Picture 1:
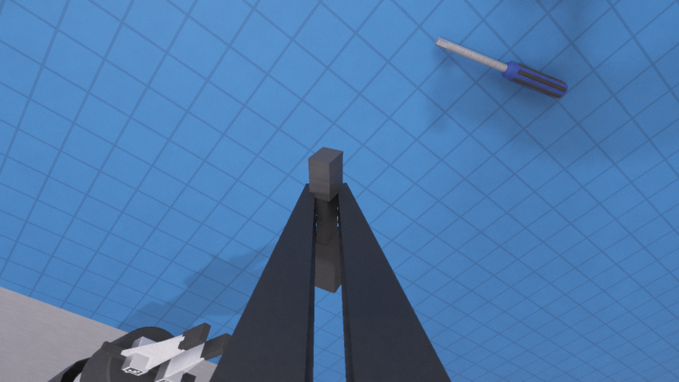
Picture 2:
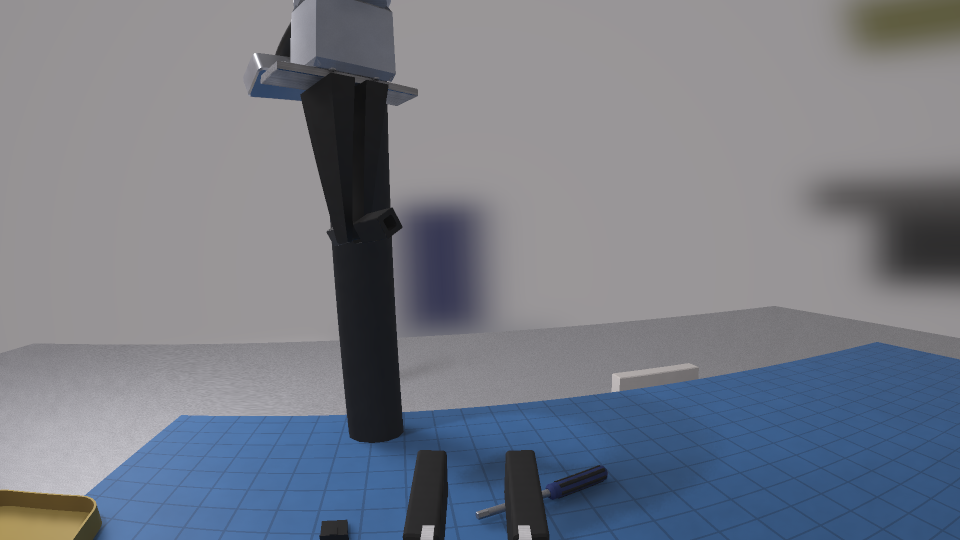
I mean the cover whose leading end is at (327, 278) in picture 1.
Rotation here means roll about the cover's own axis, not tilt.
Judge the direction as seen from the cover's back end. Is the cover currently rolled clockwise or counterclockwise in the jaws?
Clockwise
